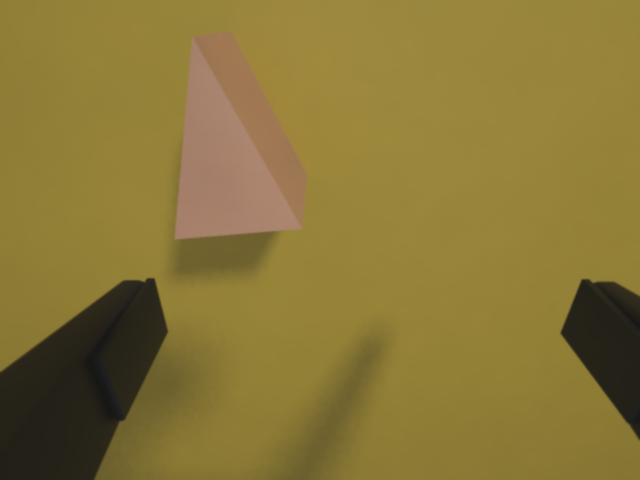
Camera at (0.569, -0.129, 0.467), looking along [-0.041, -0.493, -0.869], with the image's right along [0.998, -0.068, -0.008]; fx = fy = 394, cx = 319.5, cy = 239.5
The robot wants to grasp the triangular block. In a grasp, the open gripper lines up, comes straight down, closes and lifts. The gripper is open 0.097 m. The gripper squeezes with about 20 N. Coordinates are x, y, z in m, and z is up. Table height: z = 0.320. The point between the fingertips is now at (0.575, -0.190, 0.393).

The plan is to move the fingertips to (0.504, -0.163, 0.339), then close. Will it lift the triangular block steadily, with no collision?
No.
